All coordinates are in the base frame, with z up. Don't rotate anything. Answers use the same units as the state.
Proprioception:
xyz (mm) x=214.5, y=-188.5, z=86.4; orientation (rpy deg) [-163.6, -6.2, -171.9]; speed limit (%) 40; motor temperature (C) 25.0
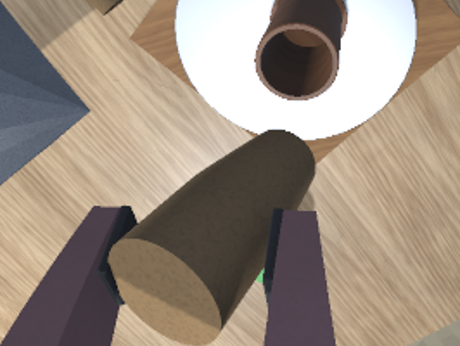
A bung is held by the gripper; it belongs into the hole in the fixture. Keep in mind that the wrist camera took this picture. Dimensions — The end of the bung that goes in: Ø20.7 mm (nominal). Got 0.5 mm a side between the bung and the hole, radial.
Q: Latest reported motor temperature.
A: 25.0 C

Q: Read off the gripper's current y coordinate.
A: -188.5
